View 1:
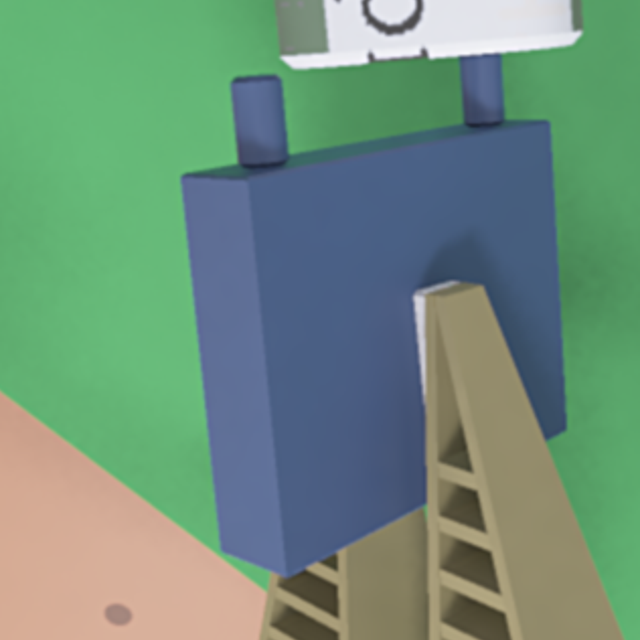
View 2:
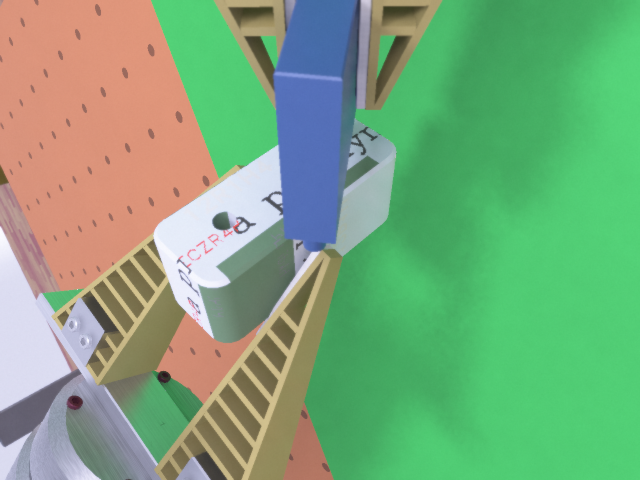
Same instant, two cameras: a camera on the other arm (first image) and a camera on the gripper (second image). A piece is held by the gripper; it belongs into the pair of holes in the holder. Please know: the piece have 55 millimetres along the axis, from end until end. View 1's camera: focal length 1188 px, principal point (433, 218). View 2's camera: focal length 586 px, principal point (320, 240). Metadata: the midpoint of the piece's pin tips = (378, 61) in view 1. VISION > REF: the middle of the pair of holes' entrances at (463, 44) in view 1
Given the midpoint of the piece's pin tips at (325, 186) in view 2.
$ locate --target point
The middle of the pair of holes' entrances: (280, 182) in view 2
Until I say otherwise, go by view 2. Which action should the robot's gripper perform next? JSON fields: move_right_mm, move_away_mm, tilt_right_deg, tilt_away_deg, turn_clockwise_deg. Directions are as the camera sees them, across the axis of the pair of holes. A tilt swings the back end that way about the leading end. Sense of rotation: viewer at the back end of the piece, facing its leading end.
{"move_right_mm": -12.0, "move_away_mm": 3.7, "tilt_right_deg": -1, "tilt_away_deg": 1, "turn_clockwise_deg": 37}

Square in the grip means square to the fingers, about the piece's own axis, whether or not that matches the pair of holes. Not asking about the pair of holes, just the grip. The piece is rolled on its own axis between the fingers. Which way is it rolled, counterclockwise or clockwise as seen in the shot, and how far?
Clockwise, 7°

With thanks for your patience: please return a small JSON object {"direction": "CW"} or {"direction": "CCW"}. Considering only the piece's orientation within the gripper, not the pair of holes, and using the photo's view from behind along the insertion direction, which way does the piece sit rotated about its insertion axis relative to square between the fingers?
{"direction": "CW"}

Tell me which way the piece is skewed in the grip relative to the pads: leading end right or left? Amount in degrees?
left, 1°
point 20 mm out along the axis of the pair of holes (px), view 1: (477, 213)
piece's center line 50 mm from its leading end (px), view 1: (409, 449)
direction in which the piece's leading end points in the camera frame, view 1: [-0.07, -0.98, -0.17]
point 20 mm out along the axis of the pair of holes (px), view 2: (275, 125)
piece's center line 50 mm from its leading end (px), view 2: (328, 15)
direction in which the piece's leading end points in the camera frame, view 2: [-0.01, 0.61, 0.79]
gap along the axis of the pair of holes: 0.14 cm
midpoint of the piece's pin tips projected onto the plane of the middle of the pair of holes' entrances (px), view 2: (325, 190)
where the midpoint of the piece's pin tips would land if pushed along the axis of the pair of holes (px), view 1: (377, 50)

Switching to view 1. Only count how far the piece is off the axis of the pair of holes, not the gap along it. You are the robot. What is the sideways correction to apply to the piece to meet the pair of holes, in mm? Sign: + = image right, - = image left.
+10.2 mm

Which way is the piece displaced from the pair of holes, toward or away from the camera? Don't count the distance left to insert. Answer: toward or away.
away

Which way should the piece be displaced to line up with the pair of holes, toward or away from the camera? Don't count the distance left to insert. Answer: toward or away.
toward
